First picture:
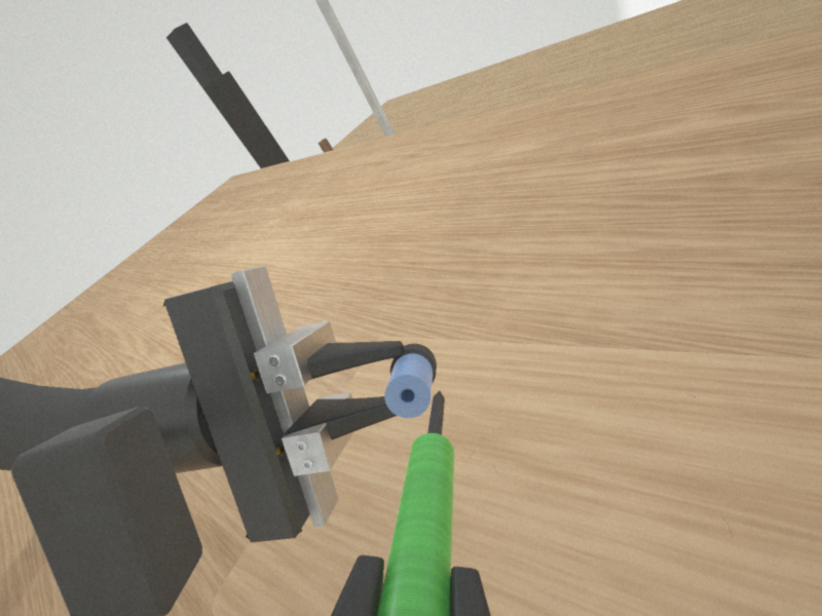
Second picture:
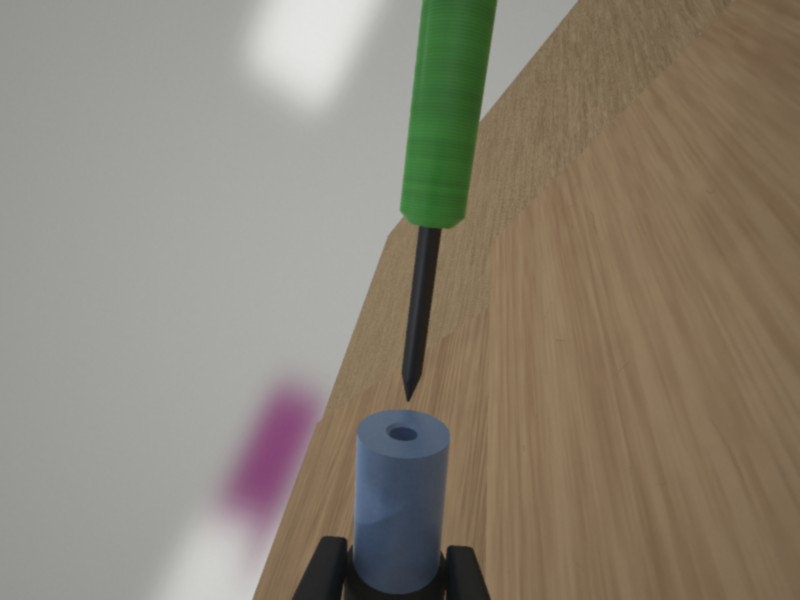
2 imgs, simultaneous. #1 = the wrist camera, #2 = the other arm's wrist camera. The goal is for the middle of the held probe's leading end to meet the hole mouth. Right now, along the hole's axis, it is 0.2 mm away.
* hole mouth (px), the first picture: [407, 396]
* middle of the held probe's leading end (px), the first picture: [439, 391]
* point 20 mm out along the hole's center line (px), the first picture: [402, 421]
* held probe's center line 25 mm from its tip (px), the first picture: [435, 427]
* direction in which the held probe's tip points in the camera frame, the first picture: [0.11, -0.25, 0.96]
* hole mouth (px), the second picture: [403, 431]
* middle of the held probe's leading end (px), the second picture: [408, 401]
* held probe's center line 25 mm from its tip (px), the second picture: [423, 284]
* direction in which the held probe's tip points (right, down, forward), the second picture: [-0.11, 0.96, 0.27]
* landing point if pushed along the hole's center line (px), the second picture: [408, 401]
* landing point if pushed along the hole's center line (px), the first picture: [439, 391]

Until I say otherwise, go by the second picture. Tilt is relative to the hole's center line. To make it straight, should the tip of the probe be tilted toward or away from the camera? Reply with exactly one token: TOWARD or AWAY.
TOWARD

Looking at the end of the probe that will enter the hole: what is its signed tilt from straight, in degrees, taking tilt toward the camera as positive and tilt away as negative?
-3°

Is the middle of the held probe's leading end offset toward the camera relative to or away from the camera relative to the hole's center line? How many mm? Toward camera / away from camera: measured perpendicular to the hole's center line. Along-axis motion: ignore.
12 mm away

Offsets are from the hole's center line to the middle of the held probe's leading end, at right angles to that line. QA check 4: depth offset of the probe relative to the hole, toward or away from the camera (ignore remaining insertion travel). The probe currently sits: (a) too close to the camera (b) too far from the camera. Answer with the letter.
b

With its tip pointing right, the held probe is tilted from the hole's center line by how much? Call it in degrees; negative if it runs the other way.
-3

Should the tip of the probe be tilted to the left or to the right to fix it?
The tip should be tilted to the right.

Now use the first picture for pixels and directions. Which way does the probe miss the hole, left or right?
right

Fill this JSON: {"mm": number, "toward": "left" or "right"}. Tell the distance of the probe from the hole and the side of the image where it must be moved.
{"mm": 11, "toward": "left"}
